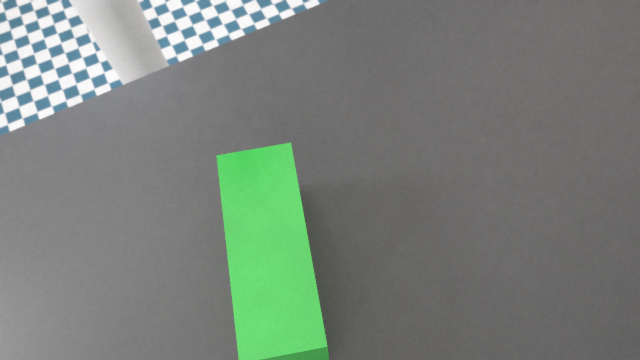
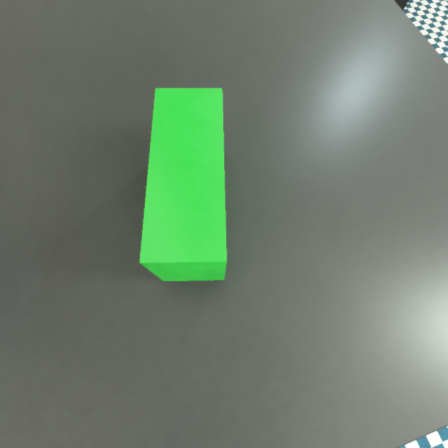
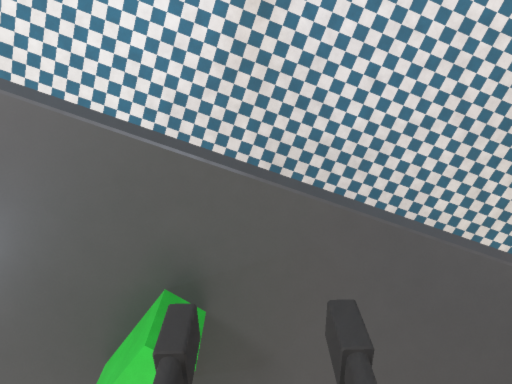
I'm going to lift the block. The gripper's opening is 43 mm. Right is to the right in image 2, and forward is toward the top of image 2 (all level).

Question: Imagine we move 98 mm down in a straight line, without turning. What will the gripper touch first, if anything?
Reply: Nothing
